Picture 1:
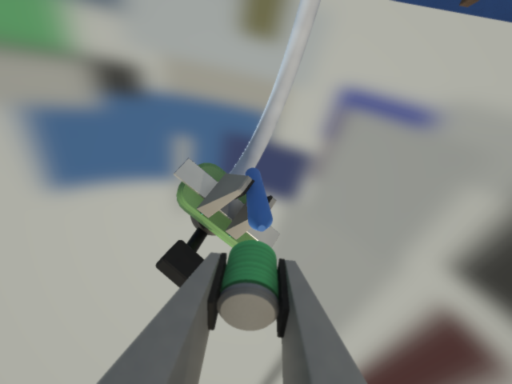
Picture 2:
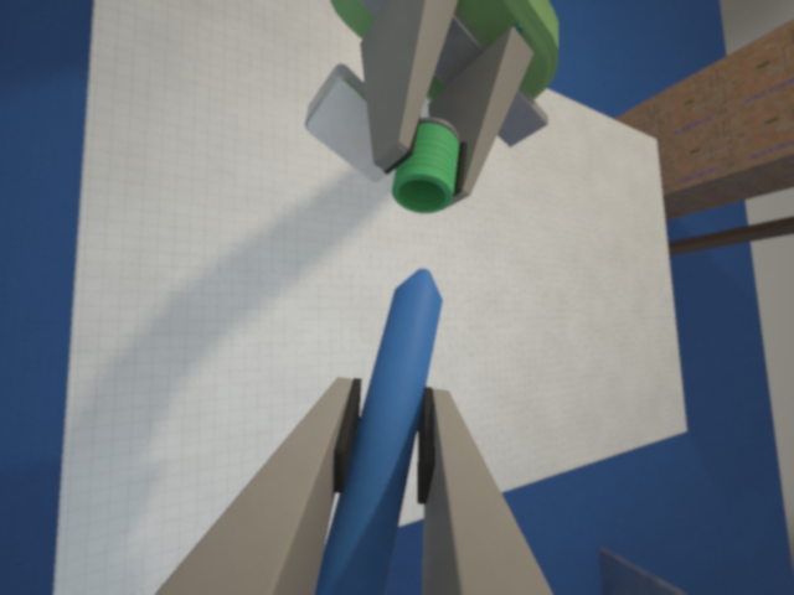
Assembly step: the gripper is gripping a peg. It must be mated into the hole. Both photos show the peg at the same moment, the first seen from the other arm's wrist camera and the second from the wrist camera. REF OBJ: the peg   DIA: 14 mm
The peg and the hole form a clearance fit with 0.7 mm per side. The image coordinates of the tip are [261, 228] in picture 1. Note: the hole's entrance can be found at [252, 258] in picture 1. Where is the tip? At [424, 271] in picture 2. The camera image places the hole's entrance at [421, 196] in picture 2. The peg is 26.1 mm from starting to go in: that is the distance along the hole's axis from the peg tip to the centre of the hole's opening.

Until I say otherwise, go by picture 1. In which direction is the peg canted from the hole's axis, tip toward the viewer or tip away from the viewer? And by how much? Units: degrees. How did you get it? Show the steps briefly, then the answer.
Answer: Tip at [261, 228]
50 mm back along its center line: [255, 190]
If it were straight, that would be at [263, 190]
The difference has a component of 1.3 px away from the viewer
At about 1.23 px/mm, that's 1.3 / 1.23 = 1.1 mm
Its back end leans asin(1.1 / 50) = 1° that way, so its tip points toward the viewer
=> toward, 1°
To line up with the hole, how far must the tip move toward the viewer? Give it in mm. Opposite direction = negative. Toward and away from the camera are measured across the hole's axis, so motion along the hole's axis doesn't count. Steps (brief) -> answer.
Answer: Picture 1: tip at [261, 228], hole at [252, 258]
Picture 2: tip at [424, 271], hole at [421, 196]
Let g be the gap along the axis, d the offset away from picture 1's camera, and s the offset to the right in picture 1
s ≈ 3.3 mm
In picture 1 it looks 15.7 mm out along the axis: 0.67 g - 0.74 d + 0.02 s = 15.7
In picture 2 it looks 4.2 mm across the axis (right is positive): 0.62 d + 0.78 s = 4.2
Solving: g = 26.2 mm, d = 2.6 mm
=> 2.6
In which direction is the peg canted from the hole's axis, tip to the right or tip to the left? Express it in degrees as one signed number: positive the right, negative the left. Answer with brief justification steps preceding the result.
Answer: Tip at [261, 228]
50 mm back along its center line: [255, 190]
If it were straight, that would be at [263, 190]
The difference has a component of 8.0 px to the left
At about 1.35 px/mm, that's 8.0 / 1.35 = 5.9 mm
Its back end leans asin(5.9 / 50) = 7° that way, so its tip points to the right
=> 7
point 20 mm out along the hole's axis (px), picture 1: [255, 230]
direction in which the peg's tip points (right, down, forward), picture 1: [0.06, 0.40, -0.91]
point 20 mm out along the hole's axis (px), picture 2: [412, 251]
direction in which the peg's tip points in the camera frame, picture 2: [0.24, -0.88, 0.42]
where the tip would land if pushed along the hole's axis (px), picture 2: [434, 198]
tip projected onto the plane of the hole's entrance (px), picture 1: [260, 264]
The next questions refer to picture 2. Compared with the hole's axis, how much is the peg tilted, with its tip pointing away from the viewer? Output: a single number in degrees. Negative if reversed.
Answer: 5
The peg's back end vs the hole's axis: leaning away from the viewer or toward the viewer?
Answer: toward
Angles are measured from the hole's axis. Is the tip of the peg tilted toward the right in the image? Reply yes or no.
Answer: yes
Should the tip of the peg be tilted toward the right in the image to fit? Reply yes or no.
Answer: no
